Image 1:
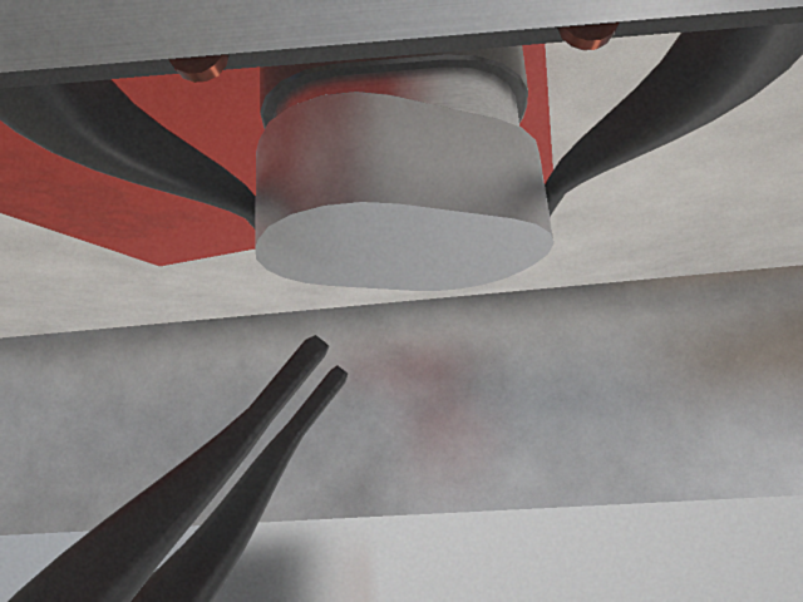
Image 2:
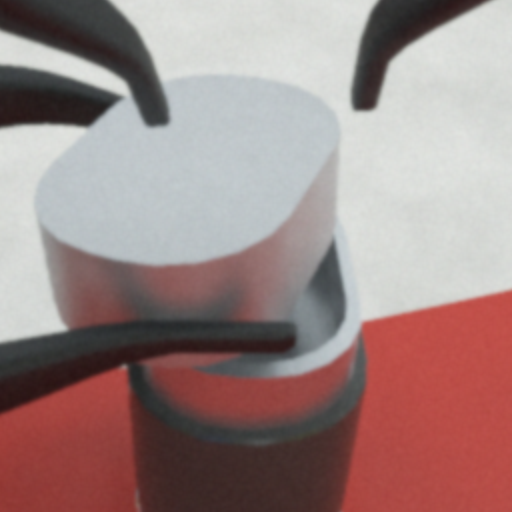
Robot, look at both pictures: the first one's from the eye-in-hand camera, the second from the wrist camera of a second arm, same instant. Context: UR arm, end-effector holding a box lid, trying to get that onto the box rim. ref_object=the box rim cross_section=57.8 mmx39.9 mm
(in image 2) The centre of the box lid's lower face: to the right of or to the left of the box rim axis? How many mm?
8.9 mm left
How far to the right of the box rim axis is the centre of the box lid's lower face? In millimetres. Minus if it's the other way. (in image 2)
-8.9
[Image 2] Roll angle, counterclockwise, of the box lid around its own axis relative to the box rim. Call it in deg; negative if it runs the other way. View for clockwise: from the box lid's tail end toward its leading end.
-25
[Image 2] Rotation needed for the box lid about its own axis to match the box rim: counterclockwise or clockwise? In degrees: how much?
25° counterclockwise
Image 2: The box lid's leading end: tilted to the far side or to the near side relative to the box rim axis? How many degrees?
0°
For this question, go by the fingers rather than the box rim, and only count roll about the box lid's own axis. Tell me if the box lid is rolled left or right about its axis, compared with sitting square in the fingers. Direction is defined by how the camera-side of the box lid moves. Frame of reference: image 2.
Left
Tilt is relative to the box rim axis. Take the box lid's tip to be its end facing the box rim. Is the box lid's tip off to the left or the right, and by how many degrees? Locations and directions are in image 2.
The right, 3°
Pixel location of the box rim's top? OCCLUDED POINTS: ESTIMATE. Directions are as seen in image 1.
(398,173)
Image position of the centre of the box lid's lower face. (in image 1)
(401,167)
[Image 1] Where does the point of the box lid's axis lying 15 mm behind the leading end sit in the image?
(406,229)
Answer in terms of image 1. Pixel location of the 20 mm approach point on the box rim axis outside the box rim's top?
(404,252)
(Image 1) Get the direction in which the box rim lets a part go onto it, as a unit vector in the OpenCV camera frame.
[-0.07, -0.97, 0.21]
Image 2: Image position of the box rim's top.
(247,266)
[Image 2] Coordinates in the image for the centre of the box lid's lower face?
(200,250)
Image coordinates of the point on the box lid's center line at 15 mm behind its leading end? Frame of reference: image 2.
(195,182)
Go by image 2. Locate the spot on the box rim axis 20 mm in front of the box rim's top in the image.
(252,176)
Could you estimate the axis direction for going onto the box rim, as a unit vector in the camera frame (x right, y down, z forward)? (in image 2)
[-0.04, 0.80, 0.60]
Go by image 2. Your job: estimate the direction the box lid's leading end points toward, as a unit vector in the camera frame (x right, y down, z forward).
[0.02, 0.80, 0.60]
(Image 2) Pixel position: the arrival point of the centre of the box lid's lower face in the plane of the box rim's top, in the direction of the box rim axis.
(200,263)
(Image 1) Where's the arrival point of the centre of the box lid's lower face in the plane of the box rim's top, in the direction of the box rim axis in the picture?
(400,154)
